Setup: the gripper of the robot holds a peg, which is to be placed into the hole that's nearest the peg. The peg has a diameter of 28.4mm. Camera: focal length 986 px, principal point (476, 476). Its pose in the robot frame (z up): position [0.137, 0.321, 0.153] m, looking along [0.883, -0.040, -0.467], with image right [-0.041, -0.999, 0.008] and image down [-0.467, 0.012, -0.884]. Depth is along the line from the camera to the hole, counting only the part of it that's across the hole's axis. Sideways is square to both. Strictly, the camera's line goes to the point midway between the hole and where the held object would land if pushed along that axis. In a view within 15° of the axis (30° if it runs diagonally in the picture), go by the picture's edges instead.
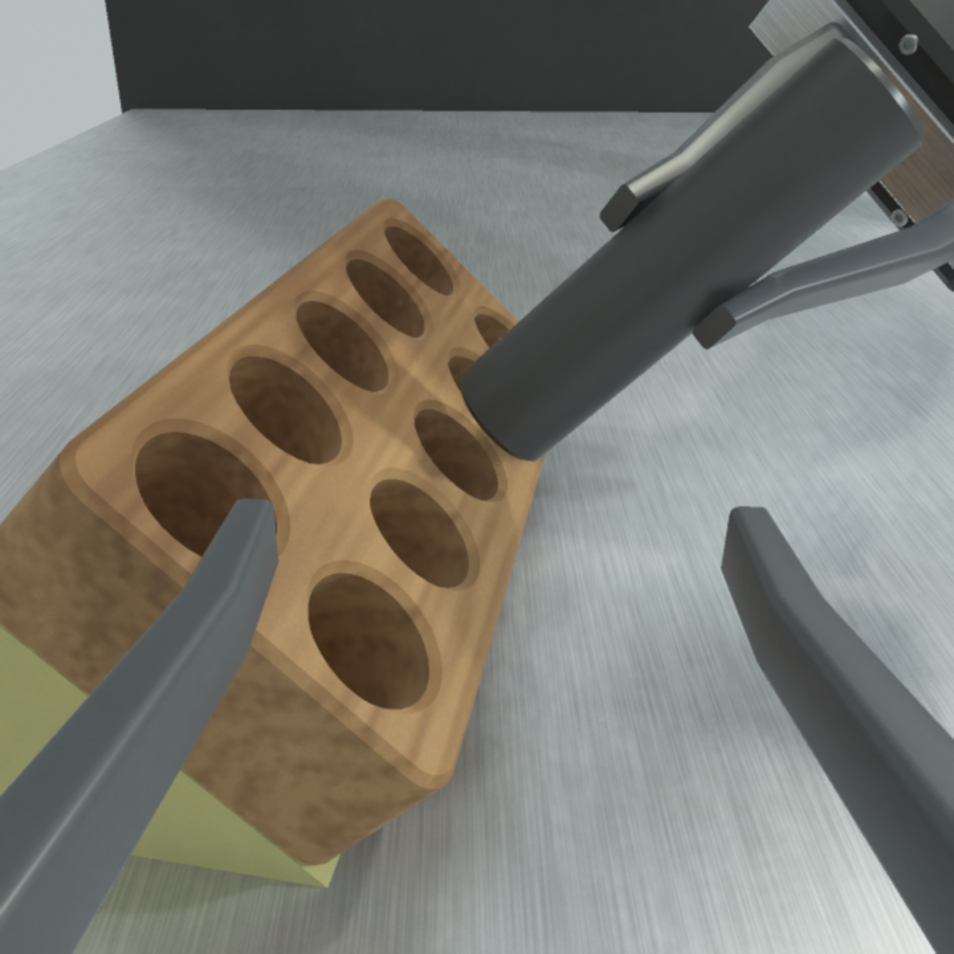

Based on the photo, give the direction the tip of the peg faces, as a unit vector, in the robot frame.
[0.09, 0.70, -0.71]
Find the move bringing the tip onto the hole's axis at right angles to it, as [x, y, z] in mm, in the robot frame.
[0.0, 0.0, 0.0]
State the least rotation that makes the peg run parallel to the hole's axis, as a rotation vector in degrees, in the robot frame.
[-2, -3, -3]
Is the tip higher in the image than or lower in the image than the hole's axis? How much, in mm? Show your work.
Tip at (496, 419), hole at (461, 450)
Gap along the axis ≈ 12.7 mm
Pushed straight in, it lands at (461, 450)
Its miss has a component of 0.1 px up in the image
Scale that way ≈ 3.97 px/mm
Offset = 0.1 / 3.97 = 0.0 mm
Final answer: 0.0 mm
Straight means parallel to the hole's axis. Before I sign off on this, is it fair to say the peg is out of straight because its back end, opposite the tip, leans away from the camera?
Yes
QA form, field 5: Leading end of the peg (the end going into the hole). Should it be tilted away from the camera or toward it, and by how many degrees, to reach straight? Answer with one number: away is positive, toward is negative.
4°
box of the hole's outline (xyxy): [419, 405, 502, 496]
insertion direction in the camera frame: [-0.68, 0.58, 0.45]
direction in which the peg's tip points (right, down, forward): [-0.71, 0.59, 0.38]
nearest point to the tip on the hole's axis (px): (496, 419)
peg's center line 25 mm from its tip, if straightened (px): (570, 354)
